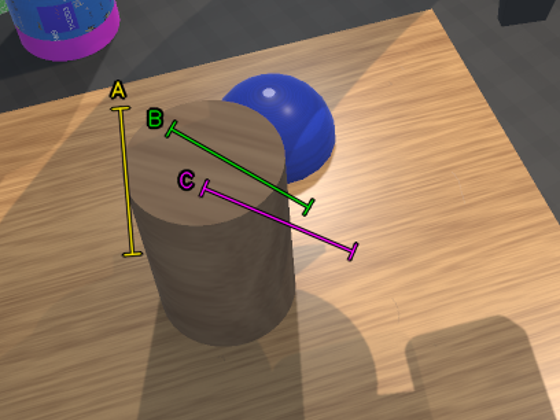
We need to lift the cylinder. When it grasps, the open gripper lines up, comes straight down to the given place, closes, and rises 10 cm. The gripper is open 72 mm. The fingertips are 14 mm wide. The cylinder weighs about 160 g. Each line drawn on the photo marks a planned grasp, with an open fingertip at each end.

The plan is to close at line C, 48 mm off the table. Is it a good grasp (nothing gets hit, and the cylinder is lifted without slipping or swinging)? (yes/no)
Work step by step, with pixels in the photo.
Open fingertips: (204, 188) and (352, 251)
Way in: a finger hits the cylinder at (176, 127).
Answer: no
